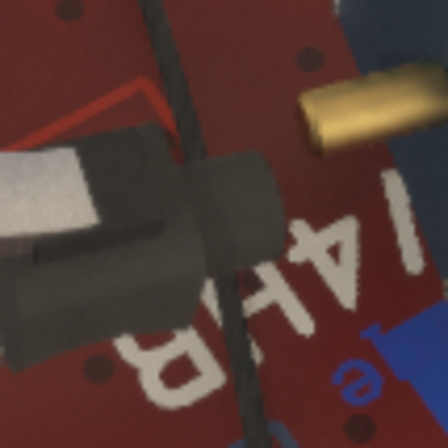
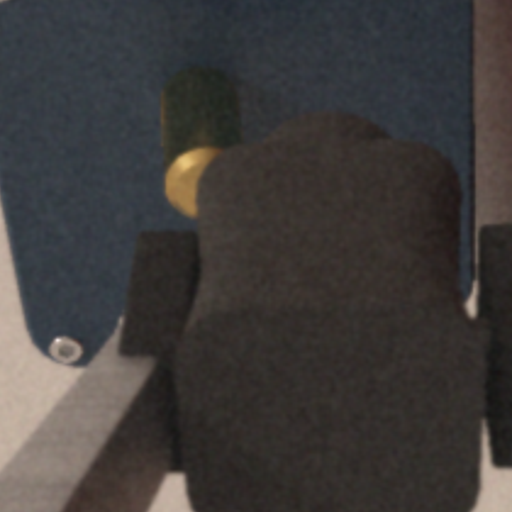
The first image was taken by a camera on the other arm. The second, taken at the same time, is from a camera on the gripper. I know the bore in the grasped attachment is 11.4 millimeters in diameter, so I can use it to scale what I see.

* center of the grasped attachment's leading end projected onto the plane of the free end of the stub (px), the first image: (303, 194)
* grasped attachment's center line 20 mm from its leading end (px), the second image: (329, 273)
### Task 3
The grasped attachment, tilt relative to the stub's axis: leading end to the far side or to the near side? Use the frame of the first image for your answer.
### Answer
far side
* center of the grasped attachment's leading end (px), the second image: (328, 177)
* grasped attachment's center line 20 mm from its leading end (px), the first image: (148, 232)
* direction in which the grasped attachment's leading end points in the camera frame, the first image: [0.95, -0.25, 0.21]
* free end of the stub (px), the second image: (208, 189)
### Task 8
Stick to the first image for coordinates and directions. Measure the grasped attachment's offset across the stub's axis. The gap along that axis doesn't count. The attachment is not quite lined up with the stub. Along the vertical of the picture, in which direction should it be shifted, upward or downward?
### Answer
Upward
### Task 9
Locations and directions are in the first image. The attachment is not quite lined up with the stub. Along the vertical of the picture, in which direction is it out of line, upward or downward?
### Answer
Downward
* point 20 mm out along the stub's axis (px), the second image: (218, 284)
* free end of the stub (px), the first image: (303, 127)
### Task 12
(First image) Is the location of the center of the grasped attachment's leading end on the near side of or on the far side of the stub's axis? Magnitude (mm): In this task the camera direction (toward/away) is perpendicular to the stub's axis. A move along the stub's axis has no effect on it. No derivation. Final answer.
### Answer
10.9 mm to the far side
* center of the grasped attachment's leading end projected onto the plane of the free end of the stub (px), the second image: (322, 149)
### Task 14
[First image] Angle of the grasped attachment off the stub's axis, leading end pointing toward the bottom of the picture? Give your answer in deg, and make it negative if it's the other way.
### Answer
2
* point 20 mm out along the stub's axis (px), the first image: (181, 160)
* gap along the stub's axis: 6.6 mm
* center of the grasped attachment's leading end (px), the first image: (265, 205)
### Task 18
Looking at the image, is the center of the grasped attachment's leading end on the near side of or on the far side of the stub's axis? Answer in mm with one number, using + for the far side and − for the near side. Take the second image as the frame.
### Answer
-3.1
